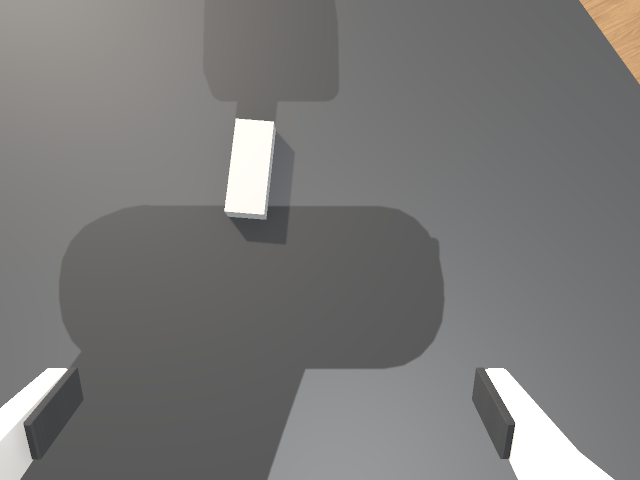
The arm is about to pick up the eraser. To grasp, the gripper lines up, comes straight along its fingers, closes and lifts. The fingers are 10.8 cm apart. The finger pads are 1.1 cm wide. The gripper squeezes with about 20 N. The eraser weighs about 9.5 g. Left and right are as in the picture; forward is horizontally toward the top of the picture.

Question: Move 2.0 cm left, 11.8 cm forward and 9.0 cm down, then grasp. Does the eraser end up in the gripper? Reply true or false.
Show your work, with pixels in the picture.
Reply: Open fingertips: (150, 123) and (363, 124)
Their height above the table: 2.3 cm
Way in: clear.
Between the pads: nothing. They close 1.1 cm short of it.
Answer: false

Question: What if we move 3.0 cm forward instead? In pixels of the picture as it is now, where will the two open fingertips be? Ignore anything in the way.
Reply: (91, 275) and (467, 276)

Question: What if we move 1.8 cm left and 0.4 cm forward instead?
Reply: (17, 369) and (408, 369)

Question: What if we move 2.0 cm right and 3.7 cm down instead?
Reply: (190, 371) and (496, 371)

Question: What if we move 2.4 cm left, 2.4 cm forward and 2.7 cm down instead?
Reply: (55, 300) and (374, 301)

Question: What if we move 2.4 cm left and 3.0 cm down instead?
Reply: (52, 372) and (372, 372)

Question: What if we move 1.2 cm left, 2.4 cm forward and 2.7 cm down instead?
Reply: (90, 300) and (409, 300)

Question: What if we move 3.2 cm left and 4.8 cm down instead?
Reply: (57, 369) and (347, 369)
